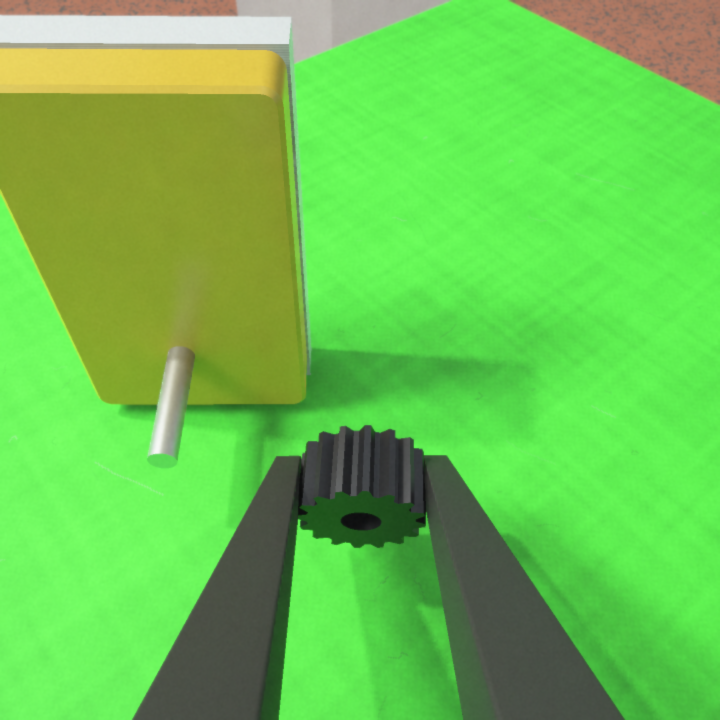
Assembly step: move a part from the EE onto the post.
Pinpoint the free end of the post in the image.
(162,461)
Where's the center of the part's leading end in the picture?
(363,458)
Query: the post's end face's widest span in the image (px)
30 px
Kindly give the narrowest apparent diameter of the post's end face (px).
15 px
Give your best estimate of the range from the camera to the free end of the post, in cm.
15.8 cm
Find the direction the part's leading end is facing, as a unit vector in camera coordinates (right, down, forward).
[0.04, -0.79, 0.61]
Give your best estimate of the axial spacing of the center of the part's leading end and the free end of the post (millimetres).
2.6 mm
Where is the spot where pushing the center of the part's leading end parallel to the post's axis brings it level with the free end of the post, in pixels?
(363,447)
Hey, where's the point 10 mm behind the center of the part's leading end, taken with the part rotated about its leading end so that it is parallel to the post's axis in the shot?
(364,501)
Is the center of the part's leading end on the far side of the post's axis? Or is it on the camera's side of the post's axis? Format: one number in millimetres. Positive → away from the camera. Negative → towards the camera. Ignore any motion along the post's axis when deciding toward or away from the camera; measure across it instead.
-11.1
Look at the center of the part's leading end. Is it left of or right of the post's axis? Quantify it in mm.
Right, 42.2 mm
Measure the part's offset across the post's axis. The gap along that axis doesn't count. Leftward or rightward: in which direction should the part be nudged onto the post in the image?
Leftward
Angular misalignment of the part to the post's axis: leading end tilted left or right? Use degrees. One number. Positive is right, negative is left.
3
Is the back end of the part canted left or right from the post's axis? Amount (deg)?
Left, 3°
